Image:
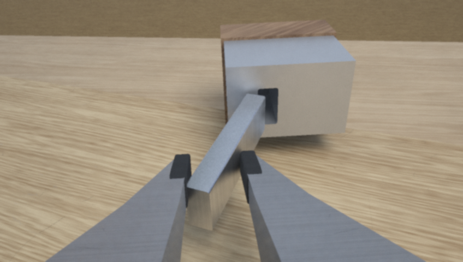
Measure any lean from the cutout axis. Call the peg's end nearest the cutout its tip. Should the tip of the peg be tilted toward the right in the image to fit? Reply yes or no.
no
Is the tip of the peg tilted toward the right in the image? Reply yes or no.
yes
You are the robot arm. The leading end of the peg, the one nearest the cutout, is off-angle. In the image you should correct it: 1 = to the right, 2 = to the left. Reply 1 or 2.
2
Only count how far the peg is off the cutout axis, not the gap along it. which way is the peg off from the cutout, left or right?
left
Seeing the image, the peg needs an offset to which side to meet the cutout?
The right
